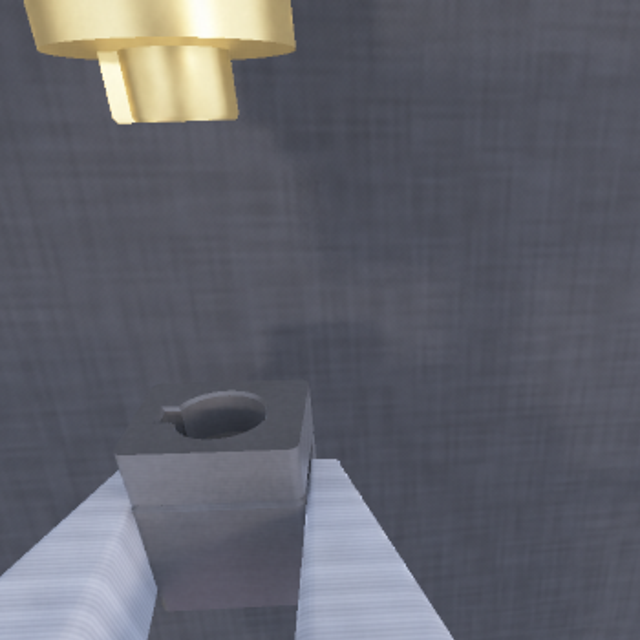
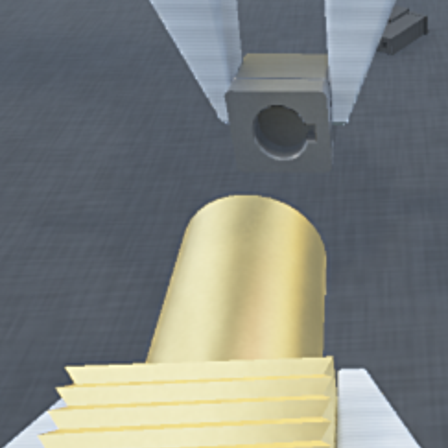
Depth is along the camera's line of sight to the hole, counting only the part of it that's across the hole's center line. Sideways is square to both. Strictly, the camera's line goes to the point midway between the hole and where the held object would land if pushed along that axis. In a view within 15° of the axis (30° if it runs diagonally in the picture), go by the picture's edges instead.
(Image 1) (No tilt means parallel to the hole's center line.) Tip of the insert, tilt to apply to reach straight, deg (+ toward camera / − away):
-5°

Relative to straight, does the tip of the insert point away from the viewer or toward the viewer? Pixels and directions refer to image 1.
toward

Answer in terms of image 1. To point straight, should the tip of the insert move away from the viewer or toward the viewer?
away

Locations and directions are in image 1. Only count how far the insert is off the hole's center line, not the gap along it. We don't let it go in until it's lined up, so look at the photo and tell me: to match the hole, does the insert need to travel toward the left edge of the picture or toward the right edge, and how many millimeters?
Toward the left edge, 2.0 mm

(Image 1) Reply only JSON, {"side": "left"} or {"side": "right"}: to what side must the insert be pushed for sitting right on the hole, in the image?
{"side": "left"}

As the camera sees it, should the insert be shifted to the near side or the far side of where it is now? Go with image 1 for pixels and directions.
the near side

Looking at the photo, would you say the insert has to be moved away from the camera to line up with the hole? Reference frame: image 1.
No

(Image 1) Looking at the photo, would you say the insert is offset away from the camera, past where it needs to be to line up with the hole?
Yes
